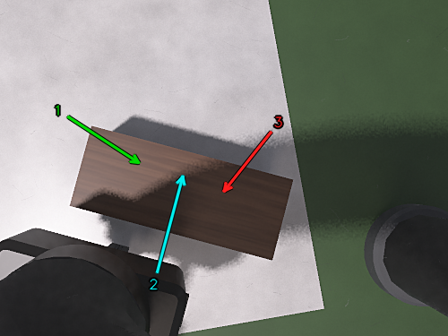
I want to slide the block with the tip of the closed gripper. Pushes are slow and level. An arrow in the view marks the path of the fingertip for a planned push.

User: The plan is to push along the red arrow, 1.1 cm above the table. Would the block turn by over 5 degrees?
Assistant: Yes.
